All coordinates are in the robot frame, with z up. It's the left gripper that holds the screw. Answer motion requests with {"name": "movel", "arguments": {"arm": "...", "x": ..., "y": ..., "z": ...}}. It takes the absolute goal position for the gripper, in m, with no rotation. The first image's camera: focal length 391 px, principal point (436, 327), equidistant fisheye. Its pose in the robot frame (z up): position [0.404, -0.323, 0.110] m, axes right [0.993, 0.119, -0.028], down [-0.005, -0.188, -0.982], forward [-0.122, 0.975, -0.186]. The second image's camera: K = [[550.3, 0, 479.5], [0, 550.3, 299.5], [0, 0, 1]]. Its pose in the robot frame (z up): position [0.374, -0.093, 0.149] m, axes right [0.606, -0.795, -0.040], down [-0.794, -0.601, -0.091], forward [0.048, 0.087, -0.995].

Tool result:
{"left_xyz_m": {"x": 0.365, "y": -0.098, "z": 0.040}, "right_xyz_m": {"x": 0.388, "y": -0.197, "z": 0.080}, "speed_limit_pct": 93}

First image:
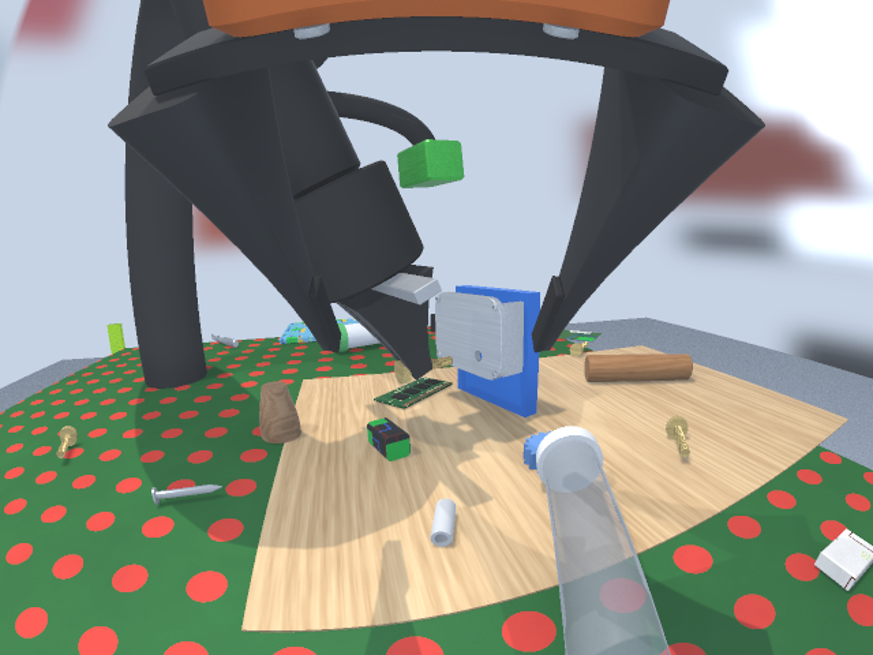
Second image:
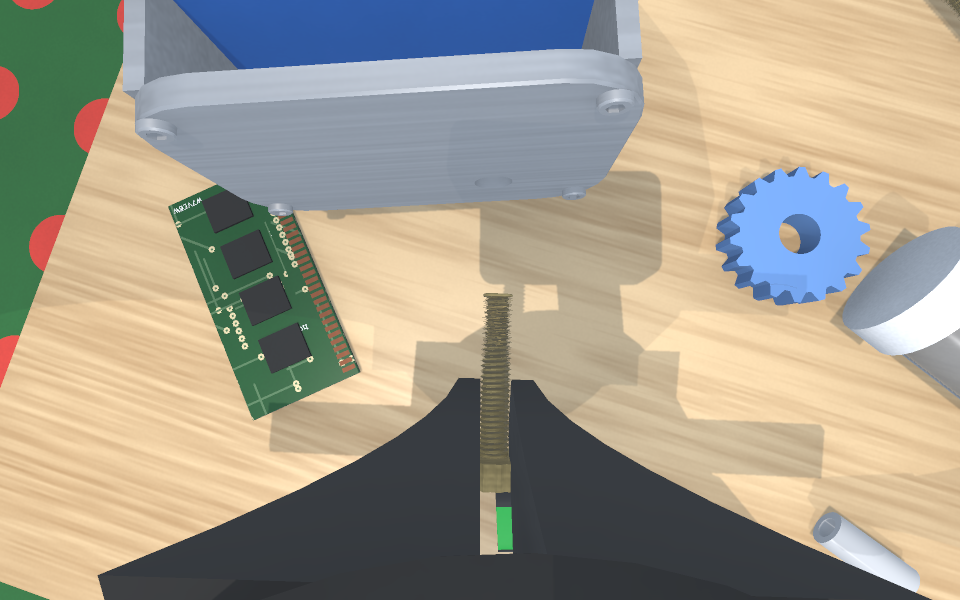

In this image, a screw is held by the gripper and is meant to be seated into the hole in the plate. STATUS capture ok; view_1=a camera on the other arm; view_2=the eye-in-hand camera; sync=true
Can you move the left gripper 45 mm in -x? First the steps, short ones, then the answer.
Now at {"x": 0.365, "y": -0.098, "z": 0.040}
Move by {"x": -0.045, "y": 0.000, "z": 0.000}
x: 0.365 - 0.045 = 0.320
y: -0.098 + 0.000 = -0.098
z: 0.040 + 0.000 = 0.040
So: {"name": "movel", "arguments": {"arm": "left", "x": 0.320, "y": -0.098, "z": 0.040}}
